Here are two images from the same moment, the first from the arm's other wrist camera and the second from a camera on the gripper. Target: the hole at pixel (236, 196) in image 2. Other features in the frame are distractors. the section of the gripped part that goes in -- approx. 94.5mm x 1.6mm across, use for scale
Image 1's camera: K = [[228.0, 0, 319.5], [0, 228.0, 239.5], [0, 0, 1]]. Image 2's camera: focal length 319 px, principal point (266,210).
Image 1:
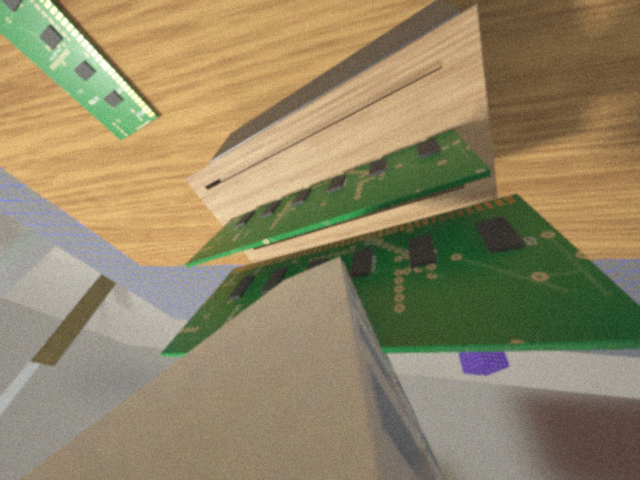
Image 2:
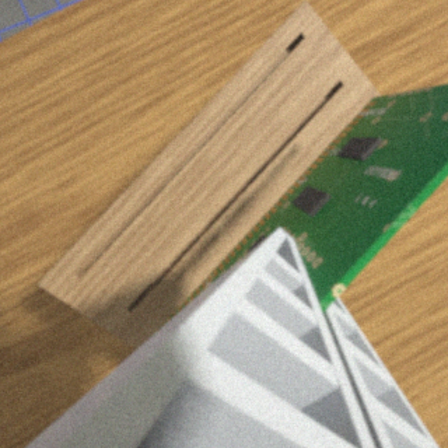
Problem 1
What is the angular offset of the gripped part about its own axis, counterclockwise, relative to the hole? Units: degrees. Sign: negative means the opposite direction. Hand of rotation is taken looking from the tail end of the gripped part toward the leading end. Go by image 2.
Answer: 0
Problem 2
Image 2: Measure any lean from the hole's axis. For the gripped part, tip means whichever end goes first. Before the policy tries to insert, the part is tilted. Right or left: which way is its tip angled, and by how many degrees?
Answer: Left, 2 degrees
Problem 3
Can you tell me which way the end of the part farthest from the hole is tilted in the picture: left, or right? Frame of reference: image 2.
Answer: Right
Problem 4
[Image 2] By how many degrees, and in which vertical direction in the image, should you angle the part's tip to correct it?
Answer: 2° down
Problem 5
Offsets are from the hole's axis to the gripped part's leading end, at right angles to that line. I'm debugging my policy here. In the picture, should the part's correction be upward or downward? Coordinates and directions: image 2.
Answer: Upward
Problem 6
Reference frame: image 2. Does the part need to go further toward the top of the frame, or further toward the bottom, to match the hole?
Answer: Further toward the top
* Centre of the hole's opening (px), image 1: (335,224)
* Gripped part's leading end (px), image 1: (335,243)
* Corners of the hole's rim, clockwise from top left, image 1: (254,246), (456,184), (457,190), (257,249)
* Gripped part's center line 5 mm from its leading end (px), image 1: (332,252)
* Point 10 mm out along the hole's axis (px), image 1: (330,238)
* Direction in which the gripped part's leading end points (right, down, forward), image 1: [0.26, -0.55, 0.79]
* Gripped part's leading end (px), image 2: (242,242)
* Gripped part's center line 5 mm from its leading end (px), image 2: (246,249)
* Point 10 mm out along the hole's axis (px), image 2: (240,201)
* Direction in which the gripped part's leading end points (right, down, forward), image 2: [-0.26, -0.22, 0.94]
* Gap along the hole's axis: 21.7 mm
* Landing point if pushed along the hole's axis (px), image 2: (232,222)
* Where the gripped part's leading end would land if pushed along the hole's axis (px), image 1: (345,210)
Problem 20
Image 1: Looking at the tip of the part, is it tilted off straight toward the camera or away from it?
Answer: Away
